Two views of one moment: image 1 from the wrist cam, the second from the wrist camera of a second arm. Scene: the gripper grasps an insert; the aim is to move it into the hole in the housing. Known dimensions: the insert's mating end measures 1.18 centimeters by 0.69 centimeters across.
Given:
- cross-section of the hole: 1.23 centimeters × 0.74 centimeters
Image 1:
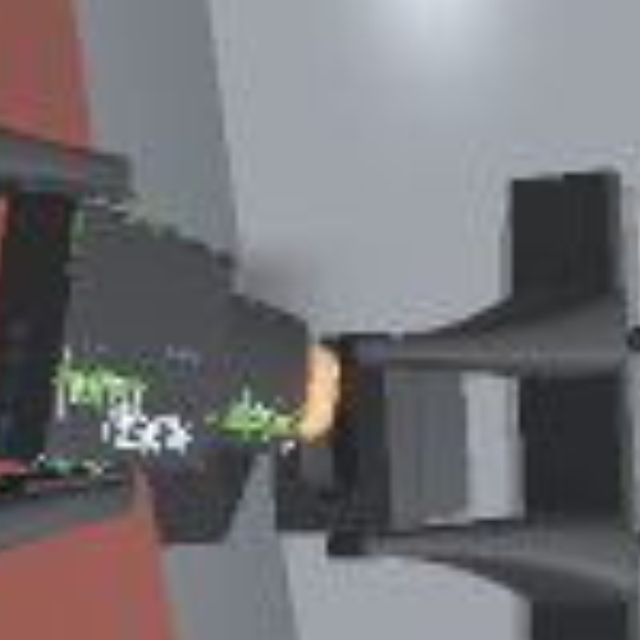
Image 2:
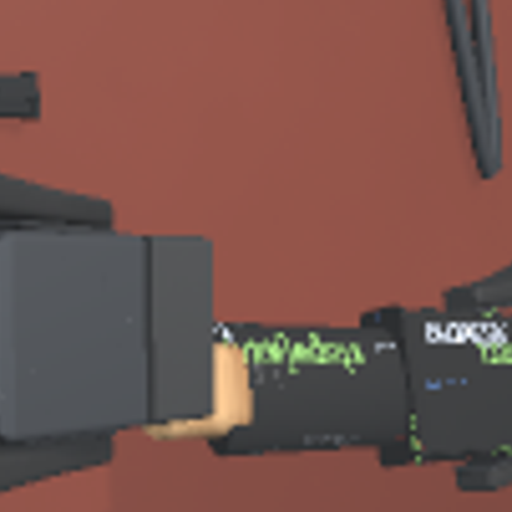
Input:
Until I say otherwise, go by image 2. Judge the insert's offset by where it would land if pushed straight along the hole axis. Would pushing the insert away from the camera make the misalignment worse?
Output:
Yes

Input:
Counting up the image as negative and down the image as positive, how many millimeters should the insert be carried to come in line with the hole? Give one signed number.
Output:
-7.2 mm

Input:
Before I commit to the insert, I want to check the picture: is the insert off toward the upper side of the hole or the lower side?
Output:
It's off toward the lower side in the picture.

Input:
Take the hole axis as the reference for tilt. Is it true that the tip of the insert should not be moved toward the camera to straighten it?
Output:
No

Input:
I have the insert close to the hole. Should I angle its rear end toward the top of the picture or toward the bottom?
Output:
Top

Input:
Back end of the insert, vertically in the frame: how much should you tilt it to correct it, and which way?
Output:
3.4°, up

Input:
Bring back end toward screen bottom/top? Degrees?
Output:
Toward screen top, 3.4°
